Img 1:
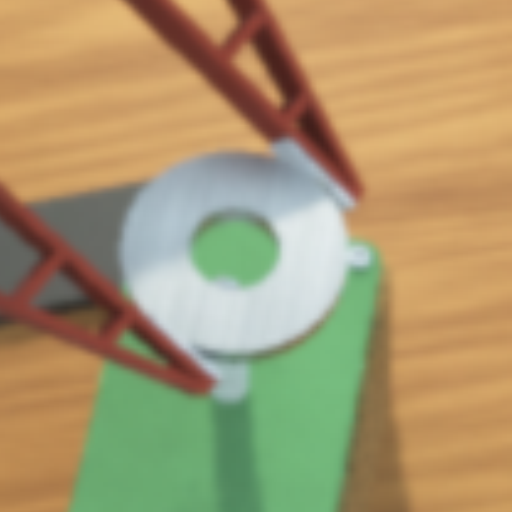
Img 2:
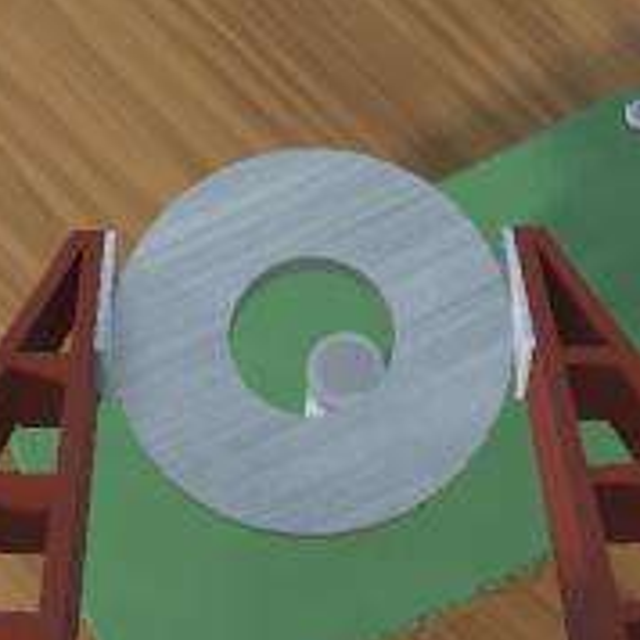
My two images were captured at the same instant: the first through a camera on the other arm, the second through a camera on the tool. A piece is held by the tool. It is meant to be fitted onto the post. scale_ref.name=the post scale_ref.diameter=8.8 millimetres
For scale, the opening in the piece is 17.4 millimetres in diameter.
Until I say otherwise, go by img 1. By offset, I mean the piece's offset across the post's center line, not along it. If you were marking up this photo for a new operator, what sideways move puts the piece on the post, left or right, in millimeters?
Left, 2.7 mm
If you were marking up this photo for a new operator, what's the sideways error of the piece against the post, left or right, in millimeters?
Right, 2.7 mm
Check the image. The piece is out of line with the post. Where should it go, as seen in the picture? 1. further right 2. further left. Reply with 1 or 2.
2
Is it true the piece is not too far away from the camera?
No
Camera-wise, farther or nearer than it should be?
Farther
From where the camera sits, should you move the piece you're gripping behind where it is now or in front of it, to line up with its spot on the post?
In front
